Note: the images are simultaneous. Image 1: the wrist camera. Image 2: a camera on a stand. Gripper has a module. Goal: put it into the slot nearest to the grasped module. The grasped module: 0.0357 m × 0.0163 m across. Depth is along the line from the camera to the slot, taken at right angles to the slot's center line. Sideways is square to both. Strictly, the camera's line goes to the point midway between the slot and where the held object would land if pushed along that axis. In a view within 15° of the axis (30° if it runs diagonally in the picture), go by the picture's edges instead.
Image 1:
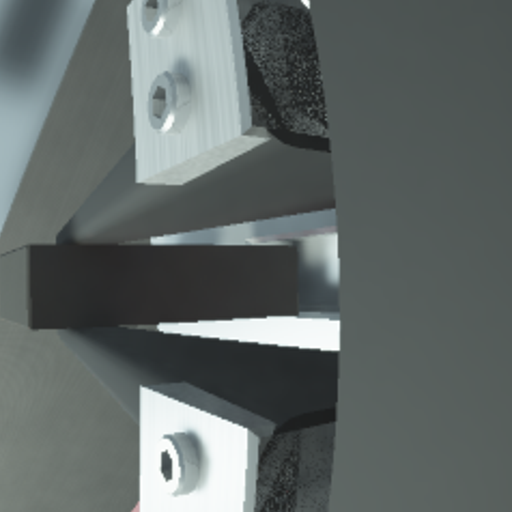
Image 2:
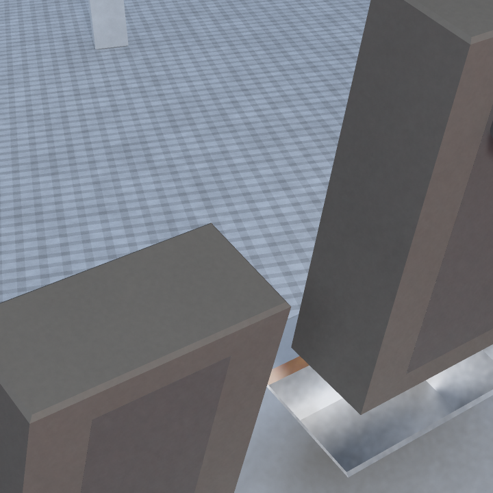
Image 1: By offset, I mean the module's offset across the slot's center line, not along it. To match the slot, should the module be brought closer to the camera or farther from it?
Closer

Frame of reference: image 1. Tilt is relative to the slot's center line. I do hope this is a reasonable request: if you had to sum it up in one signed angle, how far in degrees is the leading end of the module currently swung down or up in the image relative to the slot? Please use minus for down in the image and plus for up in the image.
-4°
